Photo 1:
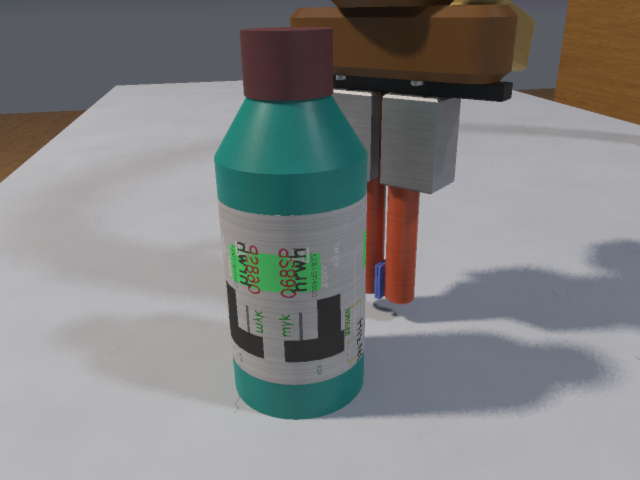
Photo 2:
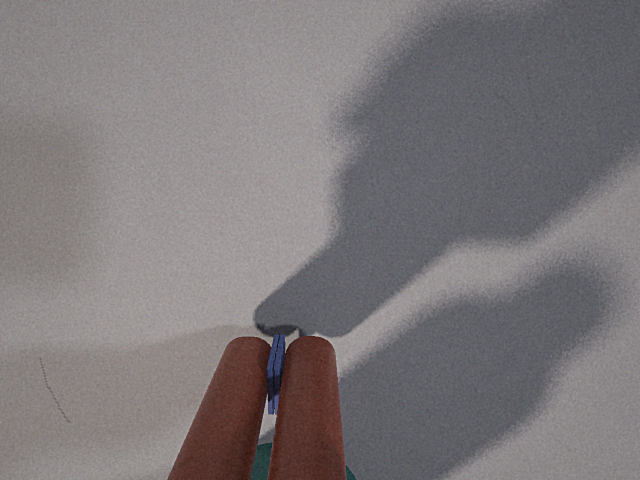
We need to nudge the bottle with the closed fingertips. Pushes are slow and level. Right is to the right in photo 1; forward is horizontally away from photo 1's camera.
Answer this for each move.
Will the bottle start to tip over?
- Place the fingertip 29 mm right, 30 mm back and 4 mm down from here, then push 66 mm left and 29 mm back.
No.
